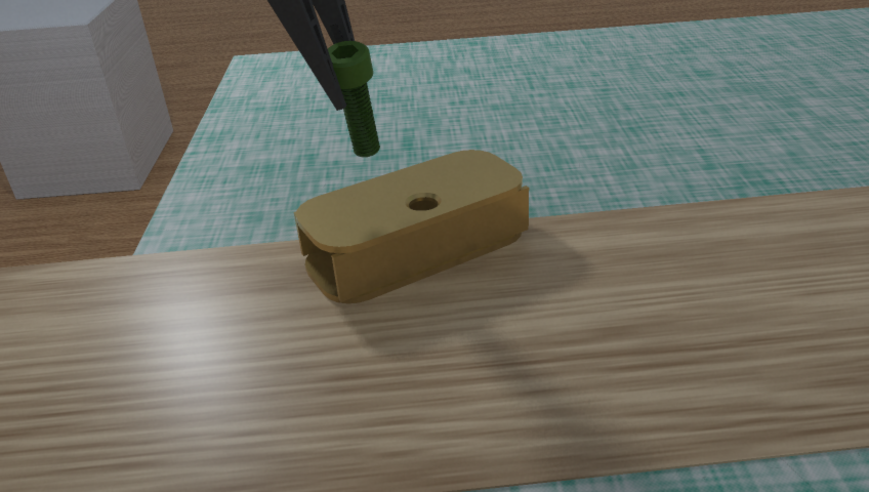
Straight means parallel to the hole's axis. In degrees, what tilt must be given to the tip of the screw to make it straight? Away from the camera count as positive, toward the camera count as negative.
-12°

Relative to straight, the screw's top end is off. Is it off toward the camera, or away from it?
toward

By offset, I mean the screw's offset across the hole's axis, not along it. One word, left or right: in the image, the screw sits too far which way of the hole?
left

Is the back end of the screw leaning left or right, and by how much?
Left, 4°

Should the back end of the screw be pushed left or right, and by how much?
Right, 4°

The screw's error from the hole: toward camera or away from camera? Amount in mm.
Away from camera, 13 mm.

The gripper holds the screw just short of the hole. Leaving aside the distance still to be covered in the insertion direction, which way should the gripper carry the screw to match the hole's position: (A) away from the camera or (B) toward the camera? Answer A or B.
B

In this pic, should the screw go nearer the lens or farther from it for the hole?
Nearer
